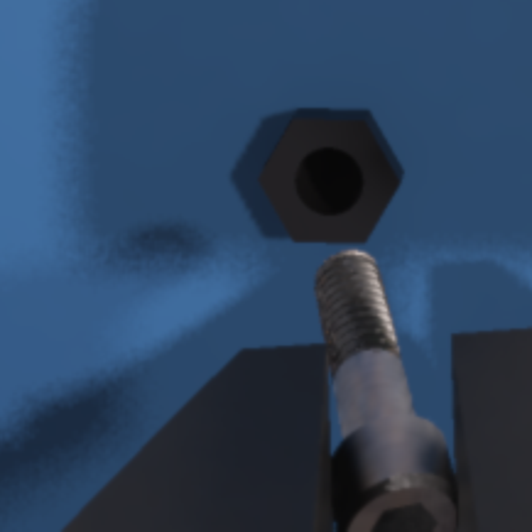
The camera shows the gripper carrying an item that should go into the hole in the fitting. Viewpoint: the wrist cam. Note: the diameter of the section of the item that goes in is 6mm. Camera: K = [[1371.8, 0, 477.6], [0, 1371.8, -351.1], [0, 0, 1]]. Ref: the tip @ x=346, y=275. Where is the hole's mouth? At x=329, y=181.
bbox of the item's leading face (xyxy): [314, 248, 377, 302]
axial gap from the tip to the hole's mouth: 13.0 mm
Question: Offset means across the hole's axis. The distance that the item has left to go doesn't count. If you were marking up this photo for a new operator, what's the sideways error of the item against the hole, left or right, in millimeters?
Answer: Right, 4.4 mm
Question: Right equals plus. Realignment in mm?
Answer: -4.4 mm
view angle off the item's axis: 43.5 deg
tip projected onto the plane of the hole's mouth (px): x=366, y=210
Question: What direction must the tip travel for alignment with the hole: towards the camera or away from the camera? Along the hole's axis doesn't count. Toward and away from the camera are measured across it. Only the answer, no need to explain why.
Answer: towards
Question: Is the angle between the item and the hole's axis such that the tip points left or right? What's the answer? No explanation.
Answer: left
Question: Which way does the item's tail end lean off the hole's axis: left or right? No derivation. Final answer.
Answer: right
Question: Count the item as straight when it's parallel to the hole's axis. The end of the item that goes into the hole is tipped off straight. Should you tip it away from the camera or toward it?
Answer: away
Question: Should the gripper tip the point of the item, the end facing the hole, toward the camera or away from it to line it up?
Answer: Away from it
